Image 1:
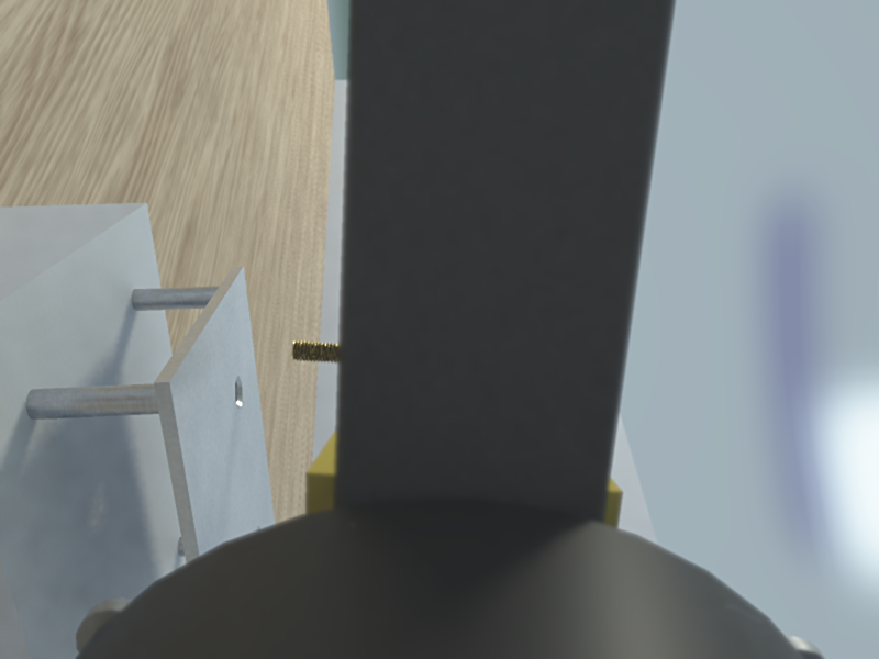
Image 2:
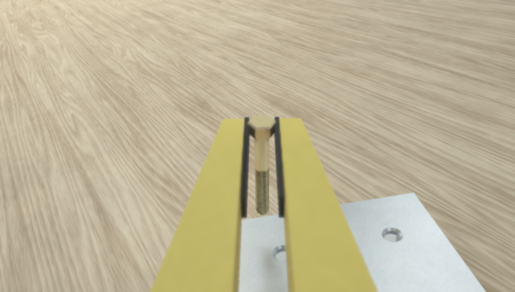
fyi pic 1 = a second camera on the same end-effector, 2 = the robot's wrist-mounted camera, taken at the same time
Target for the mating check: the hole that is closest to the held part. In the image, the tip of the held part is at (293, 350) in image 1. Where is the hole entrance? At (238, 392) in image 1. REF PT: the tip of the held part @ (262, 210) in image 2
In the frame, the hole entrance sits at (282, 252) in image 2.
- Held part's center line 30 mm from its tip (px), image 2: (261, 142)
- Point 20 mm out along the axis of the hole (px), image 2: (278, 209)
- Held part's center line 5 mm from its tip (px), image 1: (314, 351)

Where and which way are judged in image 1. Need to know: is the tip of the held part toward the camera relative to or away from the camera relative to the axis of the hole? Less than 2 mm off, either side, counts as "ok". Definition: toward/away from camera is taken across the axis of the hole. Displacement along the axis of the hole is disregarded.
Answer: Away
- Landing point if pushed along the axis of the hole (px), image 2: (265, 233)
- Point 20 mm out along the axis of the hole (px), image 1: (330, 388)

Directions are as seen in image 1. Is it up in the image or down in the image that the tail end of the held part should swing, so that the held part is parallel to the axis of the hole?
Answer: Up
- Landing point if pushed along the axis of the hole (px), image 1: (245, 352)
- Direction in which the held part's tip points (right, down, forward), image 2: [0.01, 0.81, 0.58]
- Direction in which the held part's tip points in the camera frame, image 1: [-1.00, -0.06, -0.02]
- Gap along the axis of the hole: 0.0110 m

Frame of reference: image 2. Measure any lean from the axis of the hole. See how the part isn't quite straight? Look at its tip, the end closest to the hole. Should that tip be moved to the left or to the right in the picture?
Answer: Right
